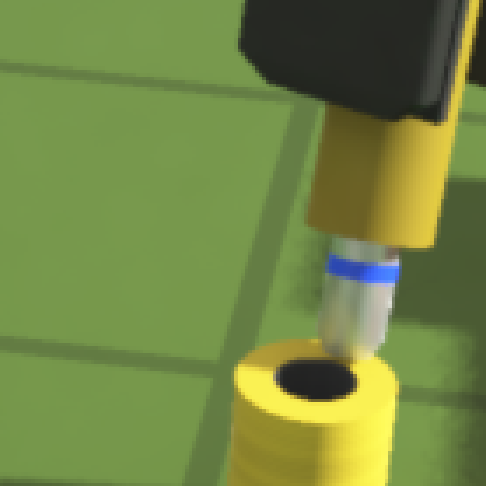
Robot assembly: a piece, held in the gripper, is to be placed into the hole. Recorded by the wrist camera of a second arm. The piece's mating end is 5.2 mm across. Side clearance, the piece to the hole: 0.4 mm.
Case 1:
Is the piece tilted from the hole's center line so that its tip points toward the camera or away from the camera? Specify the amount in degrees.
20° toward
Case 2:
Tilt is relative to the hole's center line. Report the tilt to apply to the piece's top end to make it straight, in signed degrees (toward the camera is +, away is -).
+20°
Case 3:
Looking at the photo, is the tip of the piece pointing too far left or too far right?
It's pointing too far left.
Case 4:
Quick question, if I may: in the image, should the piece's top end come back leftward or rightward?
It should come back 5° leftward.
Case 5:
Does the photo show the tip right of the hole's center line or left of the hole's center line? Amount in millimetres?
2 mm right
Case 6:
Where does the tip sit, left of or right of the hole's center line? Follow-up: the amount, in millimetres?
2 mm right
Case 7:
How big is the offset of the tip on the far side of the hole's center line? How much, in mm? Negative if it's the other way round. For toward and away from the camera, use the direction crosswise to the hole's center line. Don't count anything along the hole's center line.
3
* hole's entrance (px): (315, 379)
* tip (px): (346, 353)
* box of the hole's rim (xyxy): [276, 359, 355, 400]
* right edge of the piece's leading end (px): (369, 358)
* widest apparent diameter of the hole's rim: 79 px
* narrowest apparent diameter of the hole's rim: 40 px
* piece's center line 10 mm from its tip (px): (370, 222)
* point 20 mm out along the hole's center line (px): (339, 133)
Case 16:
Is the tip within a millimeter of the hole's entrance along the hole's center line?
yes
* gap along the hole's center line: 1 mm
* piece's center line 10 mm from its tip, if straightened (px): (358, 235)
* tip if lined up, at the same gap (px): (316, 371)
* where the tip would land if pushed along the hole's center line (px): (345, 362)
